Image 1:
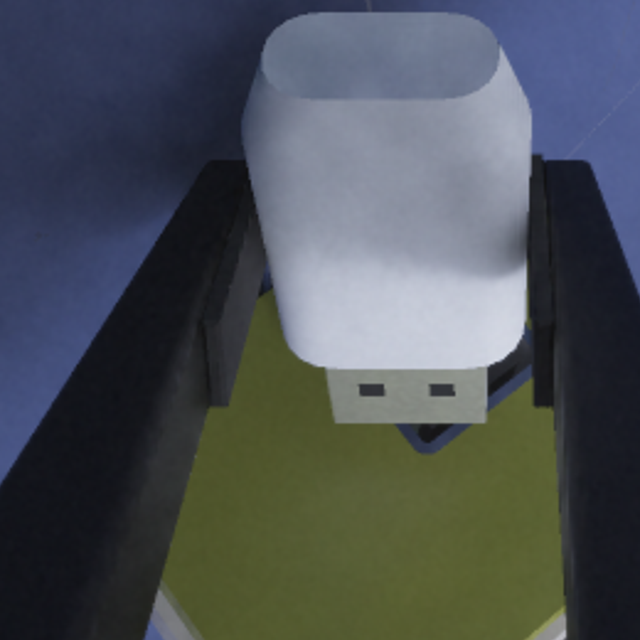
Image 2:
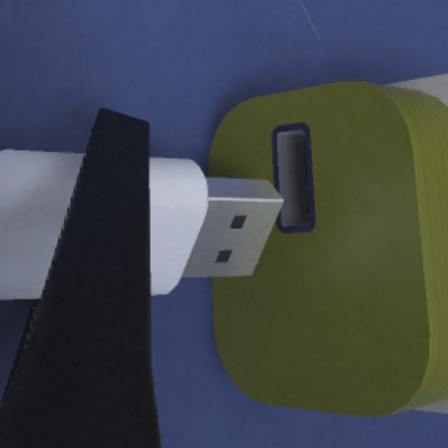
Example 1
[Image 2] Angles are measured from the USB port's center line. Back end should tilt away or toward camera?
toward
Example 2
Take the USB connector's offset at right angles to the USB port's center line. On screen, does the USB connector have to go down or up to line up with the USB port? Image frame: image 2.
Up
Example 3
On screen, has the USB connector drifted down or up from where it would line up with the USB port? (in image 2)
Down
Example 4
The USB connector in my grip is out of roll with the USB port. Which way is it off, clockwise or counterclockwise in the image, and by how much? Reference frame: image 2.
Clockwise, by 40.4°.
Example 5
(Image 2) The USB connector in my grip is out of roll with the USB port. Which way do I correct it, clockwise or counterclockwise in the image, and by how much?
Counterclockwise, by 40.4°.
